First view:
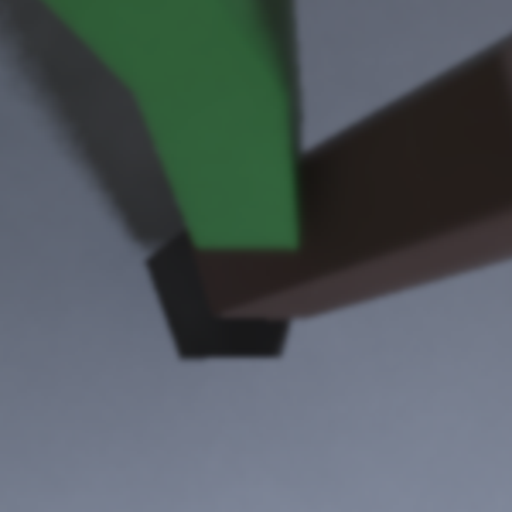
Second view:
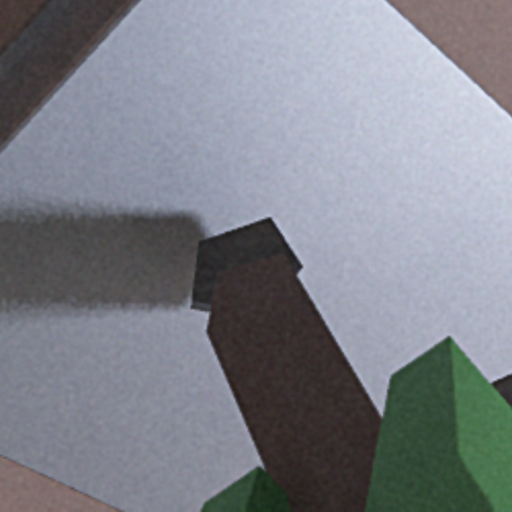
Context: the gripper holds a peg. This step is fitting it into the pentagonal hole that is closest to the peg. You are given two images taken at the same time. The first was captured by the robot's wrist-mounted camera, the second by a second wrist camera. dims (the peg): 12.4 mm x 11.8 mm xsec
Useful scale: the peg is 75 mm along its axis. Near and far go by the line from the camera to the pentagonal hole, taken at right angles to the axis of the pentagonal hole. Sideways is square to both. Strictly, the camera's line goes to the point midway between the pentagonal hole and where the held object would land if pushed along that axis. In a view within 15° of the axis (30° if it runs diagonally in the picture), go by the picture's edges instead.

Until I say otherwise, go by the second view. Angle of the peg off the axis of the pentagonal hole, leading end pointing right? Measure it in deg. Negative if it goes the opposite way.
+2
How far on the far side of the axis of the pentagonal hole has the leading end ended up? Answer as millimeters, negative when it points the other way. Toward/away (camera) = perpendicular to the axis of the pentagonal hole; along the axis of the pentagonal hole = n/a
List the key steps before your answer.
The second view: leading end at [257, 300], pentagonal hole at [244, 271]
The first view: leading end at [259, 254], pentagonal hole at [228, 287]
Let g be the gap along the axis, d the offset away from the second view's camera, and s the offset to the right in the second view
s ≈ -0.6 mm
In the second view it looks 3.6 mm out along the axis: 0.54 g + 0.84 d = 3.6
In the first view it looks 3.3 mm out along the axis: 0.28 g - 0.59 d + 0.76 s = 3.3
Solving: g = 9.5 mm, d = -1.8 mm
Answer: -1.8
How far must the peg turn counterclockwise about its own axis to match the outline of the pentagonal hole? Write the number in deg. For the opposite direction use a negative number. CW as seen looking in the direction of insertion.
+3
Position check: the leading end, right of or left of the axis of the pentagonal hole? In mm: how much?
0.6 mm left
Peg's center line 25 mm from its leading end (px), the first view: [343, 218]
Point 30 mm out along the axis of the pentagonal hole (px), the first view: [340, 249]
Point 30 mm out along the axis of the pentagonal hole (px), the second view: [329, 404]
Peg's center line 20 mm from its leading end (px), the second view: [309, 401]
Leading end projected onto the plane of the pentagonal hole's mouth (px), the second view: [234, 264]
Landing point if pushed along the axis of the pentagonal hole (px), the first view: [228, 266]
